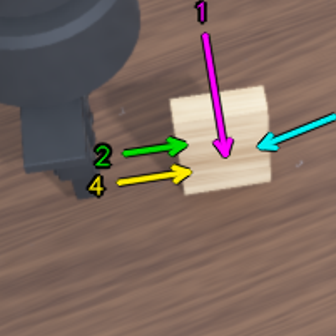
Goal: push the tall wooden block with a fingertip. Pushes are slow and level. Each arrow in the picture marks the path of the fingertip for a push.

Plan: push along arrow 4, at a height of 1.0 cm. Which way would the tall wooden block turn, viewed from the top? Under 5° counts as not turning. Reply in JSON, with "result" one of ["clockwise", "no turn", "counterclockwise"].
{"result": "no turn"}
